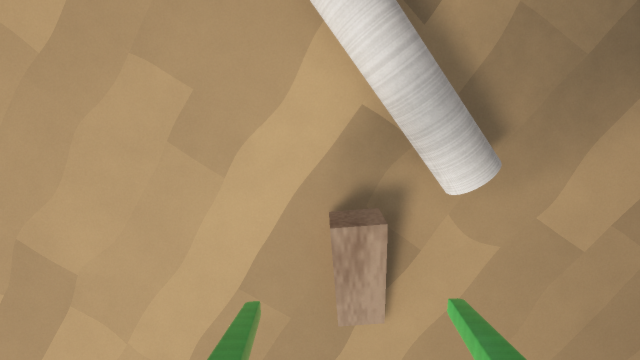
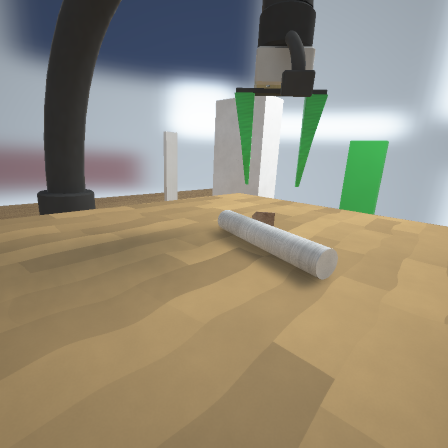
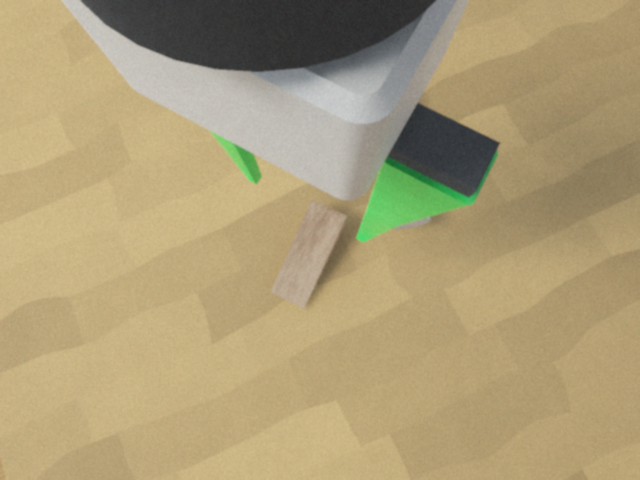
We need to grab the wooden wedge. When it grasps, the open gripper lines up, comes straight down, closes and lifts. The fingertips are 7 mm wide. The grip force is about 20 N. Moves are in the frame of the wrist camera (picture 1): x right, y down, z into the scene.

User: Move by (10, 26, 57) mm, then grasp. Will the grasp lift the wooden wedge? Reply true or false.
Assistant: false

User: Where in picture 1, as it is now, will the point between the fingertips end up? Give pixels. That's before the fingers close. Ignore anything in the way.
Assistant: (362, 312)

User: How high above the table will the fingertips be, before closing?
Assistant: 10 mm

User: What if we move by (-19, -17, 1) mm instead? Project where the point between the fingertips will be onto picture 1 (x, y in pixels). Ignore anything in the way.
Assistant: (299, 256)
